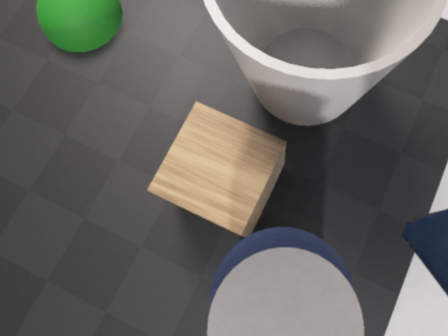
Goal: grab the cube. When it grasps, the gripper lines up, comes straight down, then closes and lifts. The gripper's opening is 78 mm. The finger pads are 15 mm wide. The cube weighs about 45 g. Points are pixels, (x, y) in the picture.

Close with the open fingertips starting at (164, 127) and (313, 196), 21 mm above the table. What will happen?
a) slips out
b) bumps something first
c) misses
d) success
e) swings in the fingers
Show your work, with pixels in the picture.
Way in: clear.
The fingers overlap it by 21 mm from their tips.
Width at the pads: 41 mm
Once gripped, the pads press on it head-on.
Weight: about 45 g
Center of mass: (224, 175), 9 mm horizontally from the middle of where it's gripped
The pads can hold that.
Answer: d
